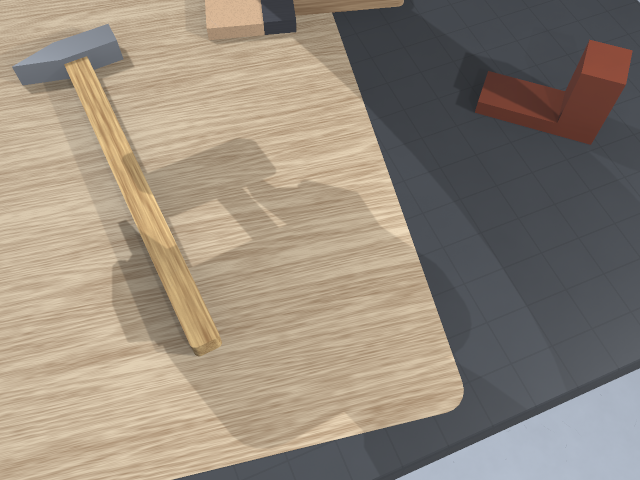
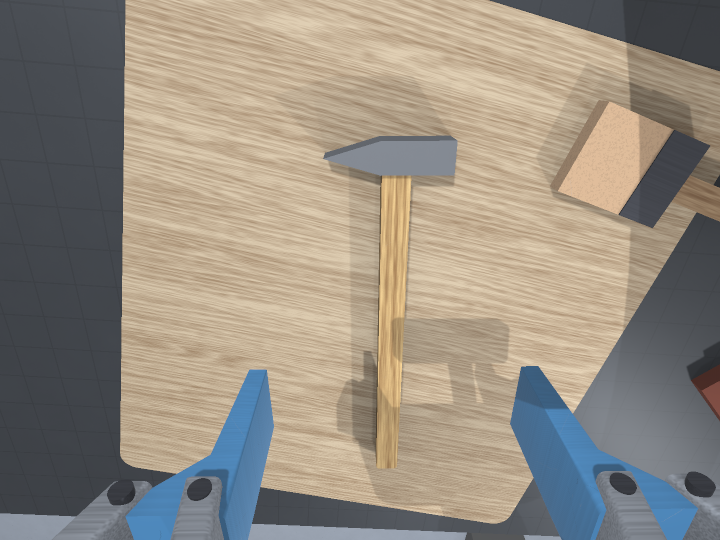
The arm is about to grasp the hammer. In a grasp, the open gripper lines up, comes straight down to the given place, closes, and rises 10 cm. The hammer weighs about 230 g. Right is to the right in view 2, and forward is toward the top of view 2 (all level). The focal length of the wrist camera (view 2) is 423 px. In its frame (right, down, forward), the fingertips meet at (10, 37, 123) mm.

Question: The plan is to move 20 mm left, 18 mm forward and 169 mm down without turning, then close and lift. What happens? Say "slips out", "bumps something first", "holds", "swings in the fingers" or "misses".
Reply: bumps something first

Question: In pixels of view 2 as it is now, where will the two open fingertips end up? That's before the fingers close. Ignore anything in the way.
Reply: (285, 188) and (397, 187)

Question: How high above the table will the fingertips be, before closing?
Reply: 7 mm

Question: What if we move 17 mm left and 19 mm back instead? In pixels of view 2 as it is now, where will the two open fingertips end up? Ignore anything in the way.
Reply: (221, 446) and (451, 443)

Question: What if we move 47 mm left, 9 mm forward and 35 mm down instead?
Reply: (154, 312) and (354, 310)

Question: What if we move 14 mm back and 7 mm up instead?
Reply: (269, 455) and (514, 451)

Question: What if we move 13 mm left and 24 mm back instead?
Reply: (235, 457) and (462, 454)
